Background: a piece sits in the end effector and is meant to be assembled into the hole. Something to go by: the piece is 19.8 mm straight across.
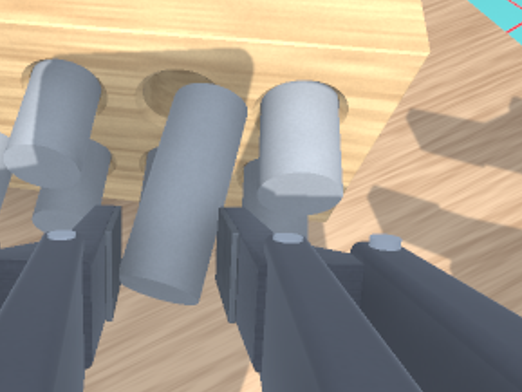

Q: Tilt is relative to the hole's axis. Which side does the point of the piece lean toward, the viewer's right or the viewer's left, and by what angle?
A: The viewer's right, 8°
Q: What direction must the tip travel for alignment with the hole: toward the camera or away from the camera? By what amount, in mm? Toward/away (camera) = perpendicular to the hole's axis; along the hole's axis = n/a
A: Away, 2.6 mm
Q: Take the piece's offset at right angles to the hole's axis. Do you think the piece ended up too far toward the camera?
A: Yes
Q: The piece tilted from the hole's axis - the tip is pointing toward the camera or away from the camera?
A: Toward
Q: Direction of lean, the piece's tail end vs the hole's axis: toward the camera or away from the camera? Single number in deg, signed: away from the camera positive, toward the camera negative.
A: 8
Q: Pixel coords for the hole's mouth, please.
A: [178, 102]
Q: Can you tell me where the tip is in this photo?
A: [210, 106]
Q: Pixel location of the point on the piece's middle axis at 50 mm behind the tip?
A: [158, 286]
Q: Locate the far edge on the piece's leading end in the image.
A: [207, 126]
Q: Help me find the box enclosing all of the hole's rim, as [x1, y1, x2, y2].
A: [141, 75, 216, 126]
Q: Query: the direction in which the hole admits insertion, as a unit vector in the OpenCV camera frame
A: [0.15, -0.86, 0.48]
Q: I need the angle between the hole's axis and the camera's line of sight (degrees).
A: 49 deg
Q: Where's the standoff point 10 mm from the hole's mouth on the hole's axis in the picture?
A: [174, 131]
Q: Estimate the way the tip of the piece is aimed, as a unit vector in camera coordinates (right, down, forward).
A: [0.29, -0.90, 0.34]
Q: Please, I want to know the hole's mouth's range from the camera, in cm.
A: 14.0 cm
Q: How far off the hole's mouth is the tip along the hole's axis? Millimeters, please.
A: 2.6 mm
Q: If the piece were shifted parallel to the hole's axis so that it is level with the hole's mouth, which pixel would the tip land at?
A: [211, 99]
